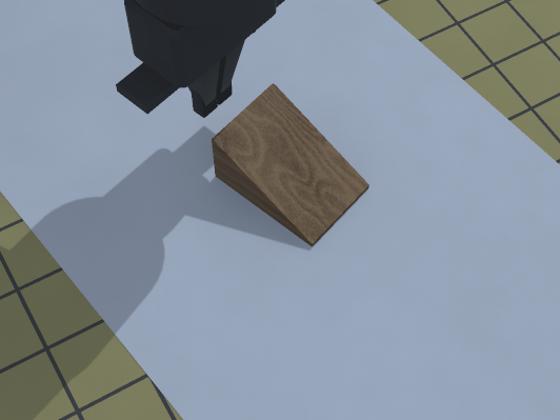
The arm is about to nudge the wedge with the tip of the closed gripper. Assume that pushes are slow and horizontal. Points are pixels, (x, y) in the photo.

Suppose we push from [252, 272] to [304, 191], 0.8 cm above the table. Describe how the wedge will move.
It slides, and turns counterclockwise by about 35° (seen from above).
